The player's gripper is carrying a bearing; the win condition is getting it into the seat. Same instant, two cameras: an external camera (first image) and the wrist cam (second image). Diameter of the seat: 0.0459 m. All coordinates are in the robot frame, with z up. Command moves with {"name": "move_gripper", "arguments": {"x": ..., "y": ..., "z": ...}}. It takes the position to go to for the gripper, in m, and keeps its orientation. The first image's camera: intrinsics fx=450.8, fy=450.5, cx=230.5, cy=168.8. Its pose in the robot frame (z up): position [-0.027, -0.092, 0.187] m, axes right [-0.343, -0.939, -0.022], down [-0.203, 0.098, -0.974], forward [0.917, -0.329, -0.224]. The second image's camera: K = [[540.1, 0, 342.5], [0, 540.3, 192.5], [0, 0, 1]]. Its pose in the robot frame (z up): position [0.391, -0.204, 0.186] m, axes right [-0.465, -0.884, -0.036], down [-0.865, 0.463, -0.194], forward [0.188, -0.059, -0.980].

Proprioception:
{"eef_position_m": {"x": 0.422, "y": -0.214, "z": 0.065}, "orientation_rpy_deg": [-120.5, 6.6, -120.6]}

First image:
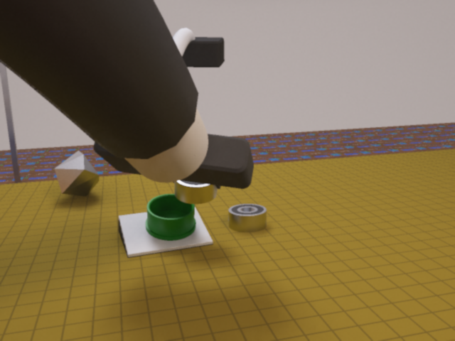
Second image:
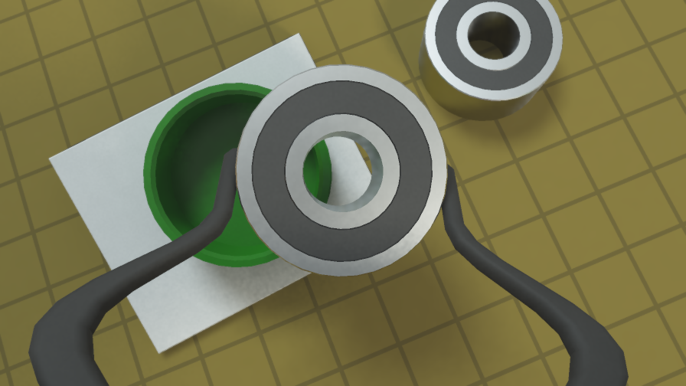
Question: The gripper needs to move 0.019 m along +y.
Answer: {"name": "move_gripper", "arguments": {"x": 0.422, "y": -0.195, "z": 0.065}}

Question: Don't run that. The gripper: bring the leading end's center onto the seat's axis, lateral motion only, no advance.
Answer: {"name": "move_gripper", "arguments": {"x": 0.433, "y": -0.190, "z": 0.068}}
